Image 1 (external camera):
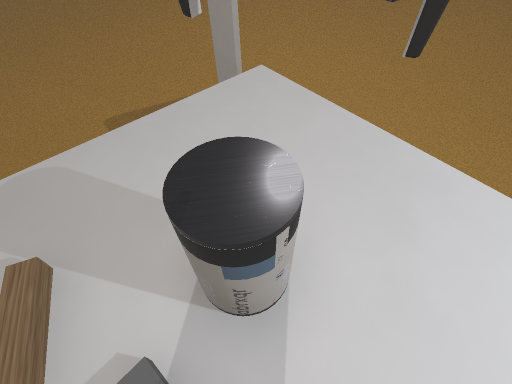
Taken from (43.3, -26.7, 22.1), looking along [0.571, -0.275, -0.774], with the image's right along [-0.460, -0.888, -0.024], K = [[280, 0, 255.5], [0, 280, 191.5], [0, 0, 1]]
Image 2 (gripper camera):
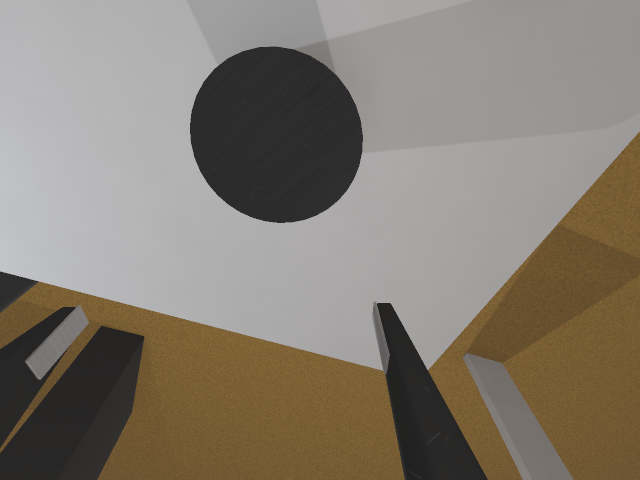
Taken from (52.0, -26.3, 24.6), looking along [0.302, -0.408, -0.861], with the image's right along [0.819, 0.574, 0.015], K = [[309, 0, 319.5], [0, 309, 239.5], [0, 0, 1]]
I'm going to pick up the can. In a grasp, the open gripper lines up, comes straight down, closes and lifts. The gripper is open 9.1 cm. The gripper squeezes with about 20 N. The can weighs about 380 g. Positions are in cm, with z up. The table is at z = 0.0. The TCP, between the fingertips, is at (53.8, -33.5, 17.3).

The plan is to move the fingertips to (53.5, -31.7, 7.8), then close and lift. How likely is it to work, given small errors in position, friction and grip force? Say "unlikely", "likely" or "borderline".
likely

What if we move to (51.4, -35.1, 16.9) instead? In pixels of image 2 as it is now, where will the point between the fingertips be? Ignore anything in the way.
(144, 303)

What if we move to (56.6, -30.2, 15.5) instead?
(356, 252)
